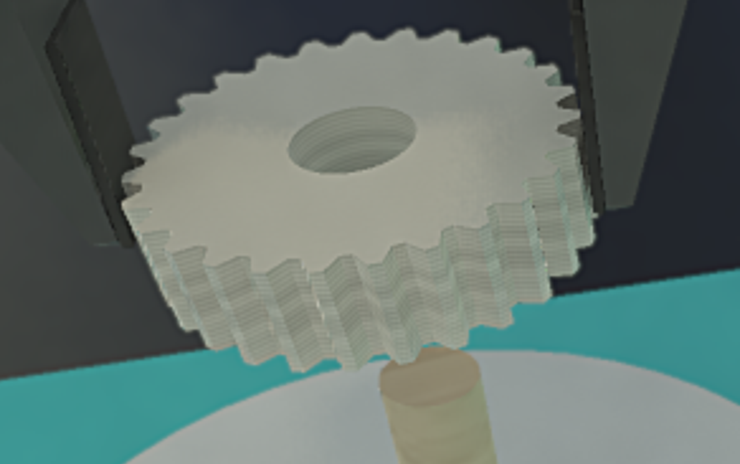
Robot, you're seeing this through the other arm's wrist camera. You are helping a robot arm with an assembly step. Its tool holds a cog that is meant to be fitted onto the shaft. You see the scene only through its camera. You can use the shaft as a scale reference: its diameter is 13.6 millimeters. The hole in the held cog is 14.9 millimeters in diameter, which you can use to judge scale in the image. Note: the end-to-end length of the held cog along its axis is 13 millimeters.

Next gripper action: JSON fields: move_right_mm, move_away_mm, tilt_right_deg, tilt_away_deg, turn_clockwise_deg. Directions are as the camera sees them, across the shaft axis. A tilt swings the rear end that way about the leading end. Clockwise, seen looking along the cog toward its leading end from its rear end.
{"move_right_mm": 1.8, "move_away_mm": -0.3, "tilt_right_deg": 4, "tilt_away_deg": 1, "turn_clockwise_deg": 0}
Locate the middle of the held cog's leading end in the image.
(383, 236)
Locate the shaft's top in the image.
(429, 375)
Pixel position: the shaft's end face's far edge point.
(422, 347)
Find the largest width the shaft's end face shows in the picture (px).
102 px
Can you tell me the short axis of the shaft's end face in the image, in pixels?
59 px
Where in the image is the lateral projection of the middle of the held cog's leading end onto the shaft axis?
(398, 235)
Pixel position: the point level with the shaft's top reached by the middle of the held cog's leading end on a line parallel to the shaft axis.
(415, 377)
